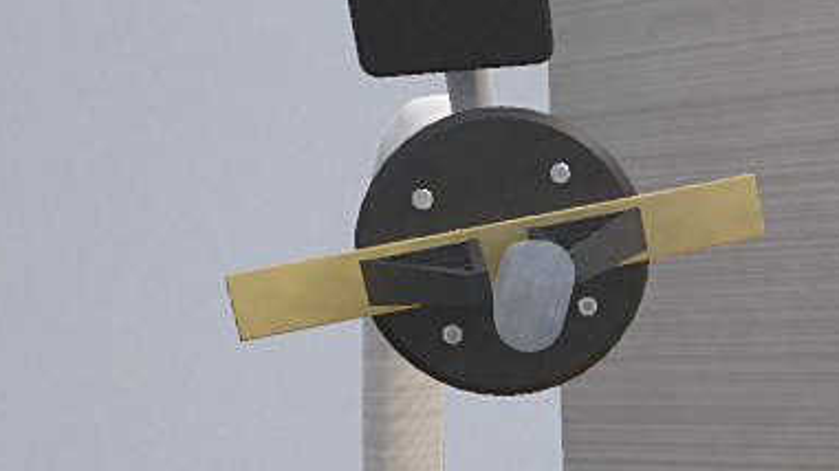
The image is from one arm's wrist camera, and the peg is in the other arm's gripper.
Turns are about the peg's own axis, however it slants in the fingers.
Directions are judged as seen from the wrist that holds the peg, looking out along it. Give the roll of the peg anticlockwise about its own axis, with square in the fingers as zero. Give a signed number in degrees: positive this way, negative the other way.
27
